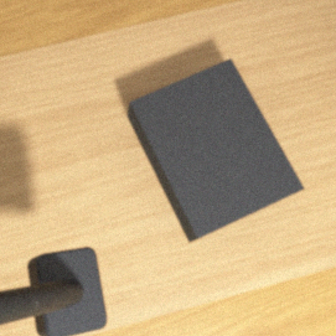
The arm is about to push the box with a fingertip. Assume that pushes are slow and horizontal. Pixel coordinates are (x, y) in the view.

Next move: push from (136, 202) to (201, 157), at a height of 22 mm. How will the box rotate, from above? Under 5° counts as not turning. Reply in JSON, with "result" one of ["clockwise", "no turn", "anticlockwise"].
{"result": "no turn"}
